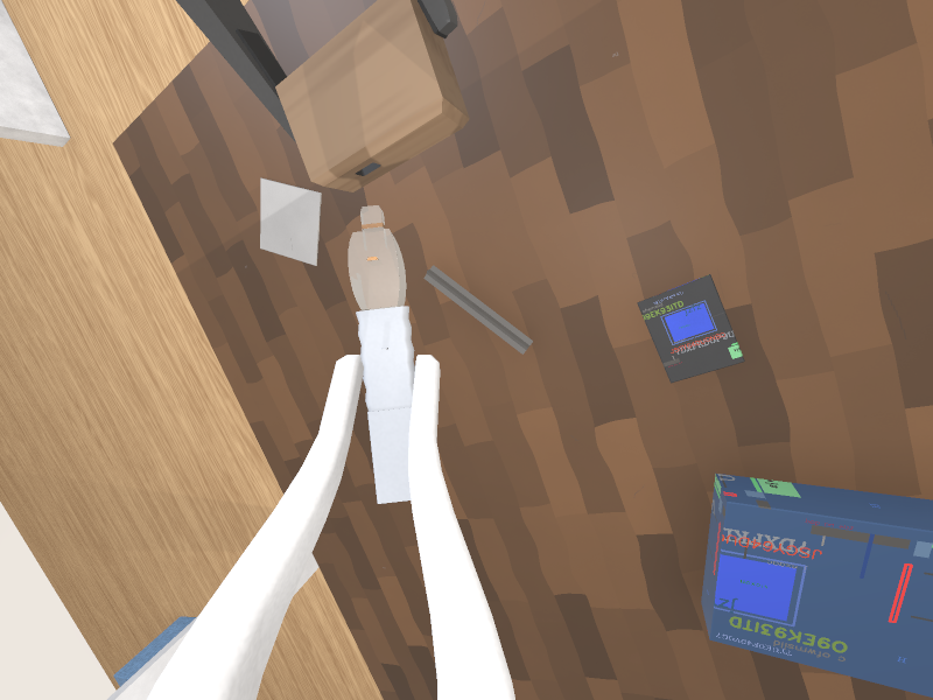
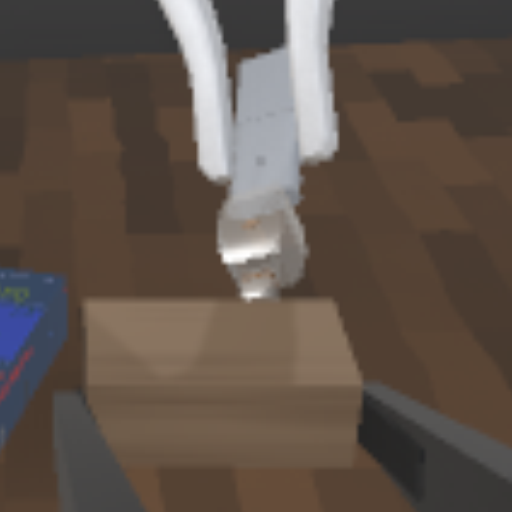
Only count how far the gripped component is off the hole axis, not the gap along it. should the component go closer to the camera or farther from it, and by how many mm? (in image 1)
closer to the camera, 1.6 mm
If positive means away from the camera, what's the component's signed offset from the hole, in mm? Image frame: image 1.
+1.6 mm
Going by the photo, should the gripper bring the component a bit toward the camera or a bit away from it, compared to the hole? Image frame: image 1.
A bit toward the camera, 1.6 mm.
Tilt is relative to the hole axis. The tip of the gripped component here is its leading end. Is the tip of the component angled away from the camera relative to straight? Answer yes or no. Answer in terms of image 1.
yes
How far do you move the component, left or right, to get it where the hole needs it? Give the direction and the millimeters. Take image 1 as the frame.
2.0 mm right
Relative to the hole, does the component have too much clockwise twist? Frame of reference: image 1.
Yes.
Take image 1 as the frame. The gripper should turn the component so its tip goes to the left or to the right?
So the tip goes to the left.
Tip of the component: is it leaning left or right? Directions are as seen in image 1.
Right.
